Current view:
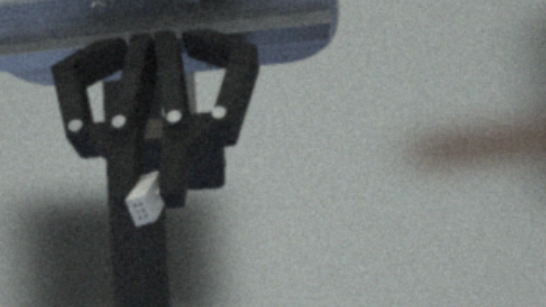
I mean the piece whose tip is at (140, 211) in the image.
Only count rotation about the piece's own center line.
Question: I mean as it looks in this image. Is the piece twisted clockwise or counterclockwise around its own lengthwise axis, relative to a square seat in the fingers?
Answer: counterclockwise
